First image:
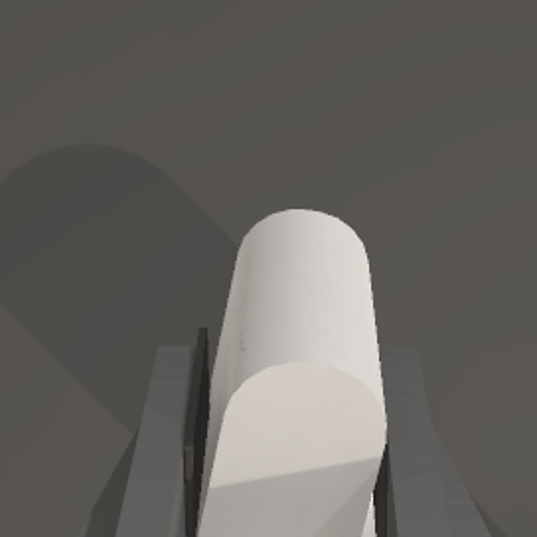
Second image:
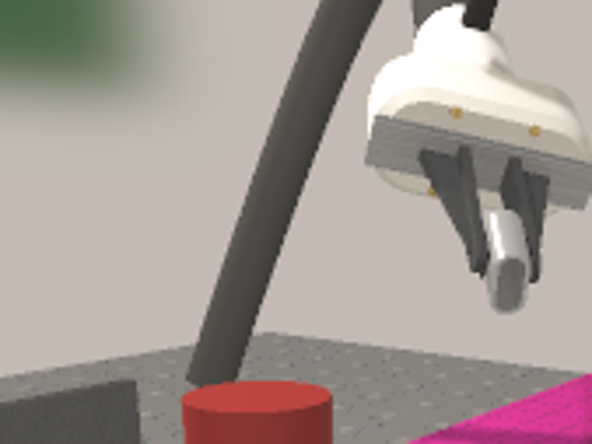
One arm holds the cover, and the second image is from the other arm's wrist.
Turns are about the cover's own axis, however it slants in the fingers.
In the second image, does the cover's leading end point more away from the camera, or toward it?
Toward
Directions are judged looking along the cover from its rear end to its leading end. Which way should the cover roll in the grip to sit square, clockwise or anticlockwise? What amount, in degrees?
Anticlockwise, 11.7°
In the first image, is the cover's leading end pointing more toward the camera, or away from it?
Away
